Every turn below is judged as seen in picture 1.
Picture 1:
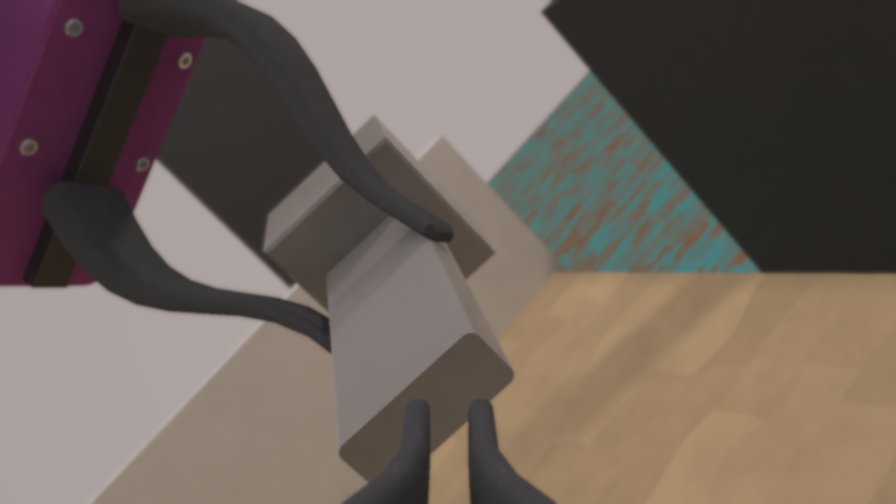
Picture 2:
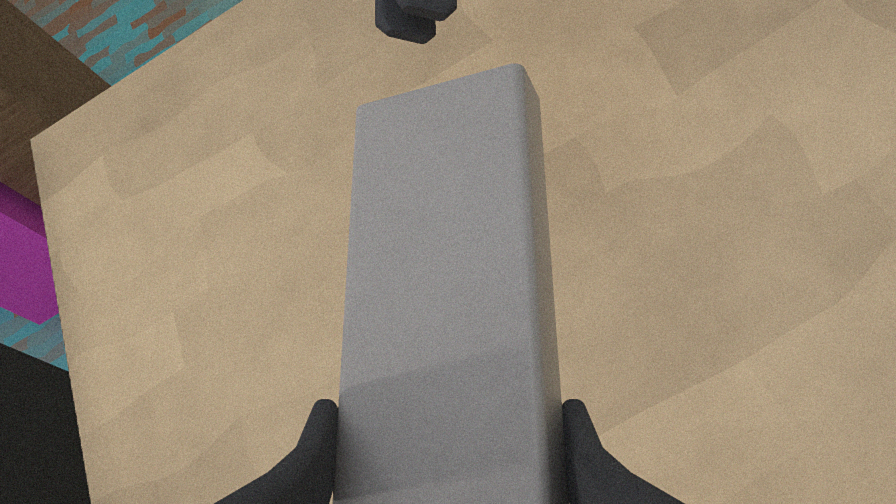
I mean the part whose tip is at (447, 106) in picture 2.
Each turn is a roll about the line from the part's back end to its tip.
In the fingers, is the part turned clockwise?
Yes
